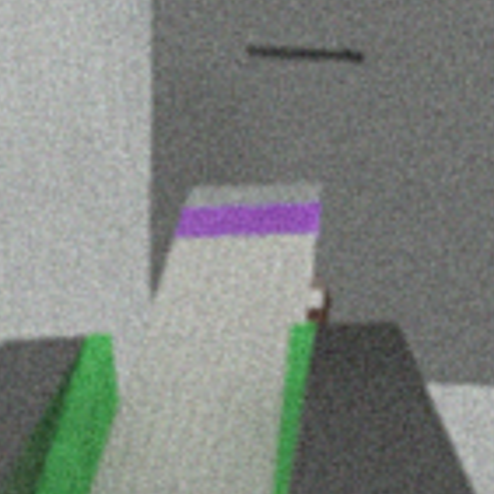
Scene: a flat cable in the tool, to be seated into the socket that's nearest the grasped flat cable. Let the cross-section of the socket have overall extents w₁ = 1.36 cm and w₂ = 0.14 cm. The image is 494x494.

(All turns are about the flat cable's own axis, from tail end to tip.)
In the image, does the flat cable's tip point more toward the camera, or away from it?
away
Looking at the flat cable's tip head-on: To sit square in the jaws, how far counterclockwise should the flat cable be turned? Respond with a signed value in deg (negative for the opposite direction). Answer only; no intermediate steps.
0
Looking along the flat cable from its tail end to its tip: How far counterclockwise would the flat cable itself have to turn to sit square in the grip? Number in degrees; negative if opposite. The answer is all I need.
0
